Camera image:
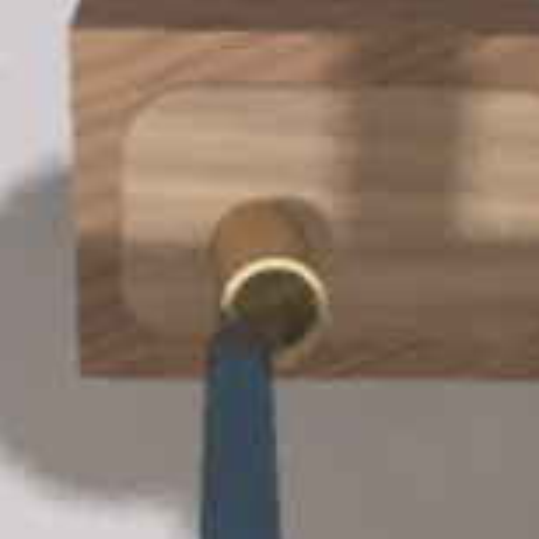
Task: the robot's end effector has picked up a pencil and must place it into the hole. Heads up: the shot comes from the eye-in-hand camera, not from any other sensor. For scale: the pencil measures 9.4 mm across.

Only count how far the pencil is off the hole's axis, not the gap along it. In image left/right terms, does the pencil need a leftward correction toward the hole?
No

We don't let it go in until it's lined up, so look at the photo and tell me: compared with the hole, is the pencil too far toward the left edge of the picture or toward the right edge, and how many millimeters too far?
Toward the left edge, 6 mm

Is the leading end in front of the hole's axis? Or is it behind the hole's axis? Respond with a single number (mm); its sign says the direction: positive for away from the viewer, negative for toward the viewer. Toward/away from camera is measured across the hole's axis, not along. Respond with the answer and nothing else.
2

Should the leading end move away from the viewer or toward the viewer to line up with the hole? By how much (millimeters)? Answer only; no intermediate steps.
Toward, 2 mm

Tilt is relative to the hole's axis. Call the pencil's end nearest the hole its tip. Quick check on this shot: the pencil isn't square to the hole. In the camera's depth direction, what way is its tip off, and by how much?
Toward the camera, 5°

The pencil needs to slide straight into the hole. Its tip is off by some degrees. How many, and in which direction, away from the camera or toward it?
5 degrees, toward the camera.

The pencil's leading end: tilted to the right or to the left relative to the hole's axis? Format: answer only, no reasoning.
Right

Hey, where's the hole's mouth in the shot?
[274, 313]

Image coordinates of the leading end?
[238, 349]

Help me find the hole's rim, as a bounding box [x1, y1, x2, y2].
[234, 273, 314, 352]

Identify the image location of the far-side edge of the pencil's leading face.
[244, 373]

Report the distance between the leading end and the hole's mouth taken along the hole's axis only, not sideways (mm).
7 mm

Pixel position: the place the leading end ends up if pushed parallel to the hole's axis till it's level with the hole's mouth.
[236, 334]

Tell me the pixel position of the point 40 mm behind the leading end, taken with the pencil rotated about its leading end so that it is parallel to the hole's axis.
[257, 456]
